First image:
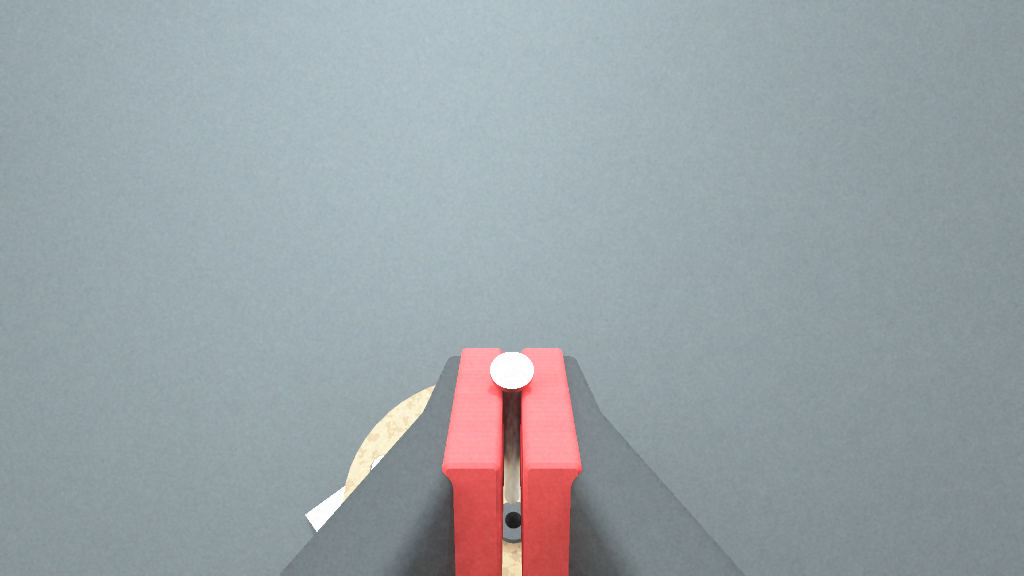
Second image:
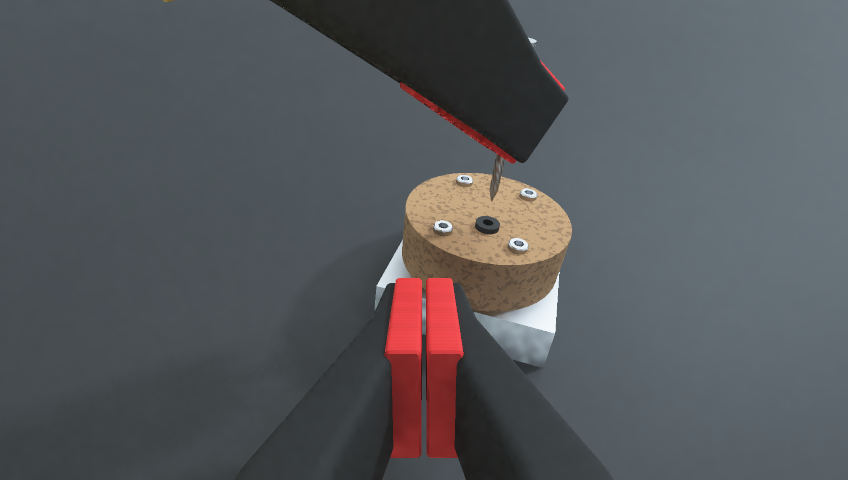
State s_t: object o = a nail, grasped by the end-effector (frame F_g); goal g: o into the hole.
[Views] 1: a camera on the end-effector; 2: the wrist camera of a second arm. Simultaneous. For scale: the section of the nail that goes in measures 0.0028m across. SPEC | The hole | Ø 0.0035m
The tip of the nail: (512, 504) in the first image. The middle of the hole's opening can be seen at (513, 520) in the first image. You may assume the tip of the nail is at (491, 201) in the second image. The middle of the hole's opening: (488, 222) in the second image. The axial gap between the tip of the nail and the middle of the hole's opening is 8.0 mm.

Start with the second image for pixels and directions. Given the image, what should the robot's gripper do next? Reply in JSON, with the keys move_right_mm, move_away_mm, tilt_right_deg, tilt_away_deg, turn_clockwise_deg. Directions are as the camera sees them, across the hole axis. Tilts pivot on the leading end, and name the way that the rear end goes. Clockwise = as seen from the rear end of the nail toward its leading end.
{"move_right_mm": 0.3, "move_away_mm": -0.2, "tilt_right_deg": 0, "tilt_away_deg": 0, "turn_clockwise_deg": 0}
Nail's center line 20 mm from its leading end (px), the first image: (512, 458)
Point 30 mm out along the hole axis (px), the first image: (513, 452)
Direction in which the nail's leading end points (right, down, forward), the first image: [0.00, 0.62, 0.78]
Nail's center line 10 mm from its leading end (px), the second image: (497, 173)
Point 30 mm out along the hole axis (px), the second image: (506, 136)
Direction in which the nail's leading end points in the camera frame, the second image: [-0.09, 0.80, 0.59]
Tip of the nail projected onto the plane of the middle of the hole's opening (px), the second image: (487, 222)
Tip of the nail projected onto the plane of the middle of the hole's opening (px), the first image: (512, 520)
